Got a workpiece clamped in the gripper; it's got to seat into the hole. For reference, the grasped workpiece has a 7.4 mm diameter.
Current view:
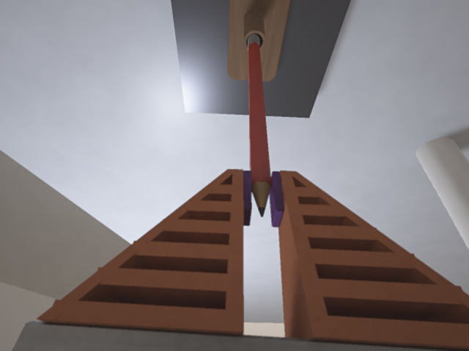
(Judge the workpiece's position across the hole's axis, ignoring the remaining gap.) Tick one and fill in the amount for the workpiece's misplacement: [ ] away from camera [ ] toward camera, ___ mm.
Toward camera, 4 mm
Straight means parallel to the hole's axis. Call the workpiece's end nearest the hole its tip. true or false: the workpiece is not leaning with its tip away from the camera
false
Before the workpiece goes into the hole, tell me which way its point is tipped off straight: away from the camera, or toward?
Away
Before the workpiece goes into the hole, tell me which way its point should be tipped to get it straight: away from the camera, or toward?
Toward
